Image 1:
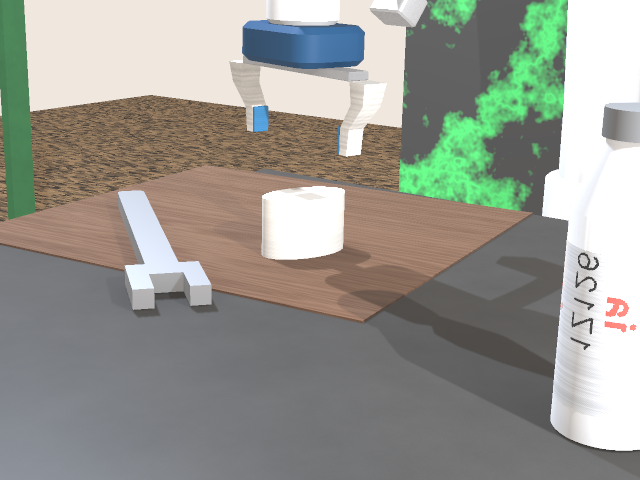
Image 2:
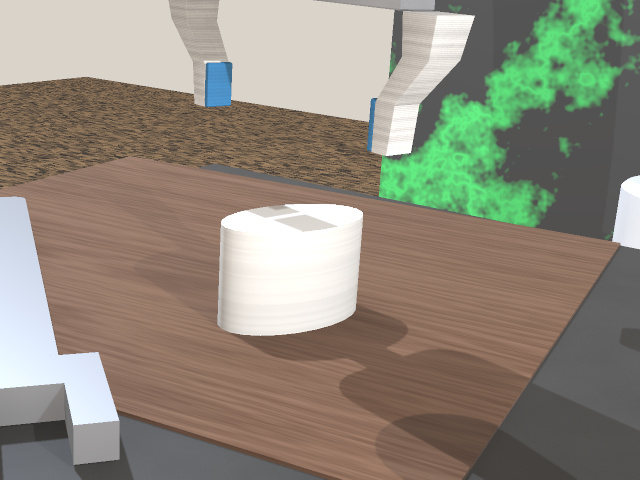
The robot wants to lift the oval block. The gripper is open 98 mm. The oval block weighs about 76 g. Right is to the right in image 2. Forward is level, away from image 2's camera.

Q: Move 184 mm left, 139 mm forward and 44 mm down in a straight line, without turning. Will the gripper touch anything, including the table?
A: No
